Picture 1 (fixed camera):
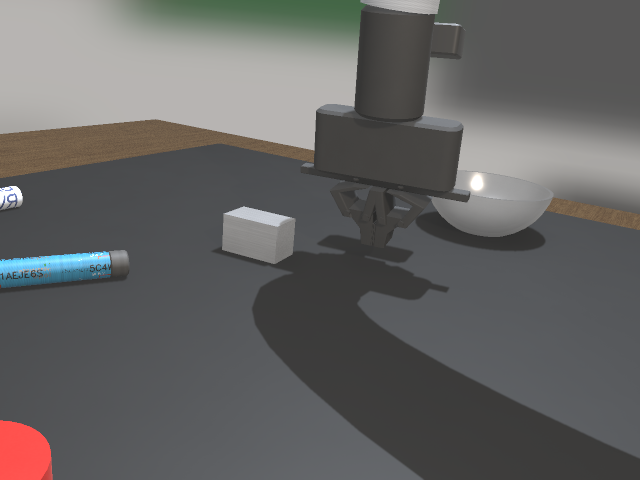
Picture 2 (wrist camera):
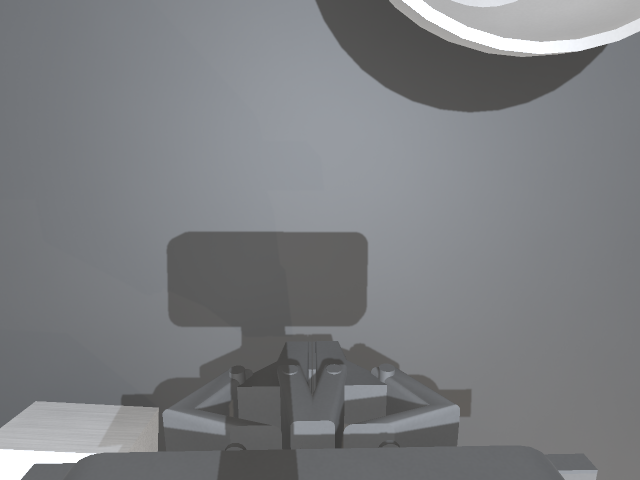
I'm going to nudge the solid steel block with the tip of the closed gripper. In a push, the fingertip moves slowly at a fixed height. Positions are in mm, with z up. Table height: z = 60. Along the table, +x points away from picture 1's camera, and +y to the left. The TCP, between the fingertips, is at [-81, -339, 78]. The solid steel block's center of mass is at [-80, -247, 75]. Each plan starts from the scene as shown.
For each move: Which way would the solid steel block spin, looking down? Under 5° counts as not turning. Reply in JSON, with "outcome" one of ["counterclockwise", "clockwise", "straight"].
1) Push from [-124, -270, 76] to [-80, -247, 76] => {"outcome": "counterclockwise"}
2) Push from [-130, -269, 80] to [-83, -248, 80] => {"outcome": "counterclockwise"}
